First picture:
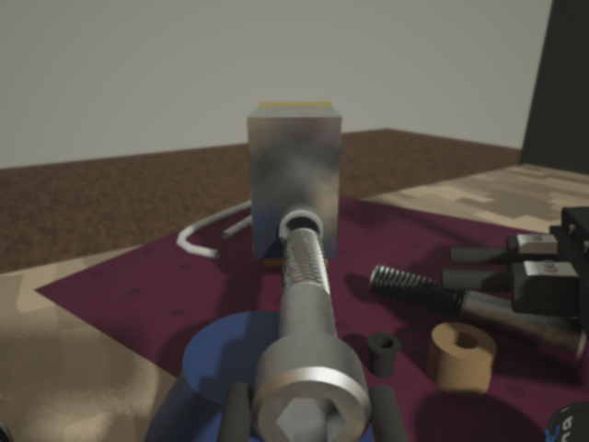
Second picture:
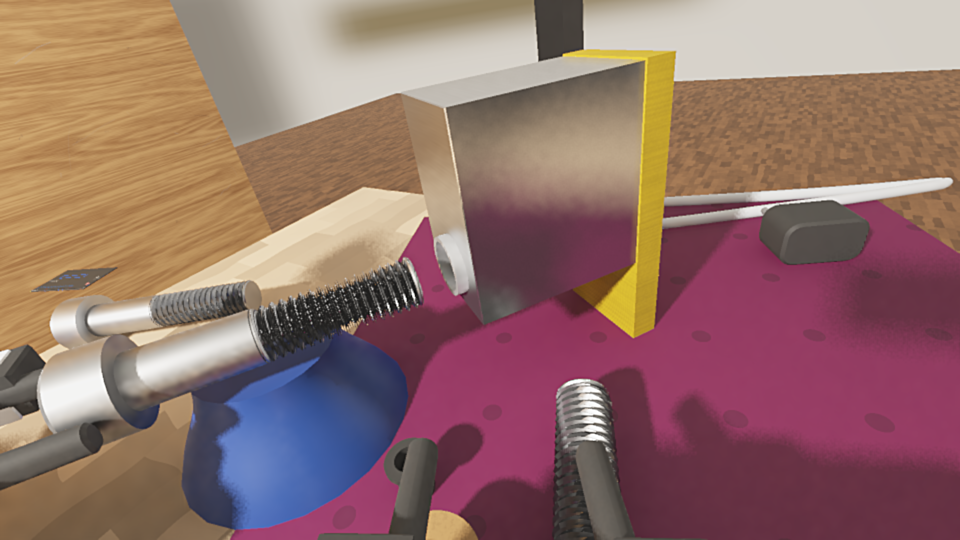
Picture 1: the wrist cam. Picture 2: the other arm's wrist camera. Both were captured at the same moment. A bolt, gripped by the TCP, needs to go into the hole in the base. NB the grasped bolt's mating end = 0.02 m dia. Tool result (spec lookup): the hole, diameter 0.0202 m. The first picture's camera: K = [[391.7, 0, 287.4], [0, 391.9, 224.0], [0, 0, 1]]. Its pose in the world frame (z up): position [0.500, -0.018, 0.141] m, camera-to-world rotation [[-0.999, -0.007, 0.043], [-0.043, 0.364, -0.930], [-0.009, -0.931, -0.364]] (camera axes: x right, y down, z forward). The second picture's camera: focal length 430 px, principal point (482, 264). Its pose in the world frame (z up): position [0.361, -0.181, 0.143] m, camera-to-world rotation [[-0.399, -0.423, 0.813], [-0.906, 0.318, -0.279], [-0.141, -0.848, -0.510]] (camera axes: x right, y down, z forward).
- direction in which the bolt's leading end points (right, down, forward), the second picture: [0.90, -0.32, 0.30]
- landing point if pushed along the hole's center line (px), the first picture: (302, 235)
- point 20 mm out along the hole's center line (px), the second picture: (396, 283)
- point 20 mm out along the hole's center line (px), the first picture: (301, 249)
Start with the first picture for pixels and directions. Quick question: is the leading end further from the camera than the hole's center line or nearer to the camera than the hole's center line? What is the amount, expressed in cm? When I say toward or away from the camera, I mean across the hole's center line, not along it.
0.10 cm further
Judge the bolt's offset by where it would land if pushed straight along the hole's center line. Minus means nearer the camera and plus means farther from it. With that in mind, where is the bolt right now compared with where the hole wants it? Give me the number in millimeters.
+1.0 mm
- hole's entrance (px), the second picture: (445, 266)
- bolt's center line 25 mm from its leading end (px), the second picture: (349, 304)
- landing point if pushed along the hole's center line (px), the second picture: (446, 269)
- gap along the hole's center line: 1.31 cm
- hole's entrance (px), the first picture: (301, 233)
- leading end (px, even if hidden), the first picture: (303, 245)
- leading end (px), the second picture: (415, 280)
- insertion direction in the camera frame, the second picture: [0.90, -0.33, 0.29]
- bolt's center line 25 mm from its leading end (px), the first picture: (304, 267)
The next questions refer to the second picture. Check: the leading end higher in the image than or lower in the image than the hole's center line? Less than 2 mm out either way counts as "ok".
ok
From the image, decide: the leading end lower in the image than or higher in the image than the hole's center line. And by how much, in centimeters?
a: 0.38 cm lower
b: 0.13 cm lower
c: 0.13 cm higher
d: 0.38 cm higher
b
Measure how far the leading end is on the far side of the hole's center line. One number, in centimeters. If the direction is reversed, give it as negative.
-0.02
